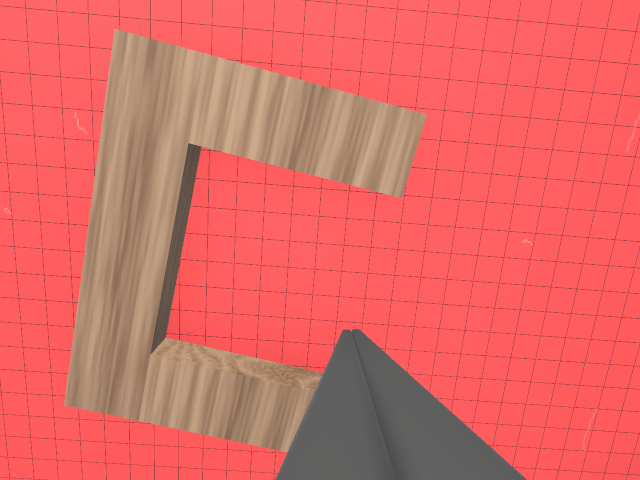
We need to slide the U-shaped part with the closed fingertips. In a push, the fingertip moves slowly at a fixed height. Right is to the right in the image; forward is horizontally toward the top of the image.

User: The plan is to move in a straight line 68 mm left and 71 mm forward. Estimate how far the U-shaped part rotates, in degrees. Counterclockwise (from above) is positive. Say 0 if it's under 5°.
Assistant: 20

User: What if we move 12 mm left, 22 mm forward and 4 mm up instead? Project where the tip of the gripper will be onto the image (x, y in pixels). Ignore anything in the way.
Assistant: (310, 278)

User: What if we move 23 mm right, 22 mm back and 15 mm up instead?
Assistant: (439, 446)

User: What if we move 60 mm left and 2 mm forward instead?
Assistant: (147, 338)
